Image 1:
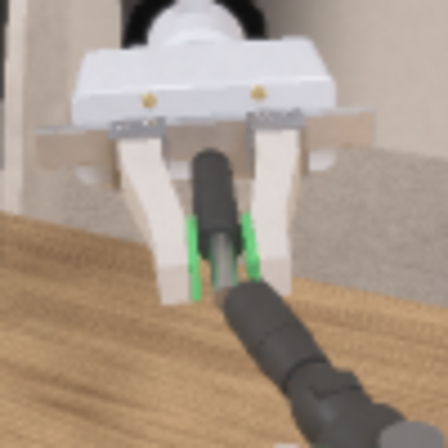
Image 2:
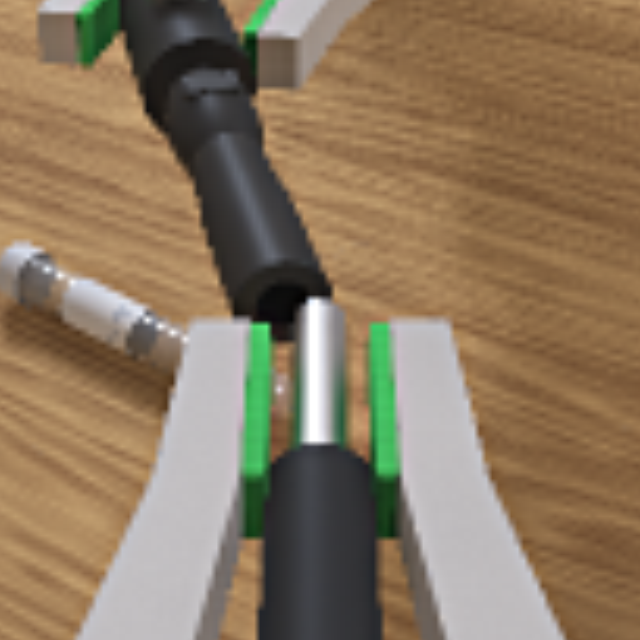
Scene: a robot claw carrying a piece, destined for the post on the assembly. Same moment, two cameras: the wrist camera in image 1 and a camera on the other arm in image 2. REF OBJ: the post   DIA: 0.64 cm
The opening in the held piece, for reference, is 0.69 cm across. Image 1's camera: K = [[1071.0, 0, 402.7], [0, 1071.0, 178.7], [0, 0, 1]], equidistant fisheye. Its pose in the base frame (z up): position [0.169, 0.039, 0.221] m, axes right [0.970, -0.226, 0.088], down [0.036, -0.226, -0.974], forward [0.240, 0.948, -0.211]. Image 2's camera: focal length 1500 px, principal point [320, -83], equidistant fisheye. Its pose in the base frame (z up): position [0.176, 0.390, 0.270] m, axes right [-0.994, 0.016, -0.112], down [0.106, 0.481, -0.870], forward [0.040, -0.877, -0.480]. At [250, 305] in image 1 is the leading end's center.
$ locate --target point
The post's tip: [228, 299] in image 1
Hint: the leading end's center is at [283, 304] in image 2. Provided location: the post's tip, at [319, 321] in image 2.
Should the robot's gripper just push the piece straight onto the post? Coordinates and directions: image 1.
No. Tilt the piece's back end 14 deg left, pivoting on its leading end. Shift the piece 4.5 mm left. Then guide it straight on.
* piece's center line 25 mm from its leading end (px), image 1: [291, 359]
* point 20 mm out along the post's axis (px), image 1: [234, 345]
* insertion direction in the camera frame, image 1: [-0.21, -0.36, 0.91]
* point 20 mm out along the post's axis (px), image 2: [319, 231]
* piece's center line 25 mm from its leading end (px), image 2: [241, 200]
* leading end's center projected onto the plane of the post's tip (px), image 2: [282, 321]
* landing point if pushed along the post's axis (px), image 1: [248, 298]
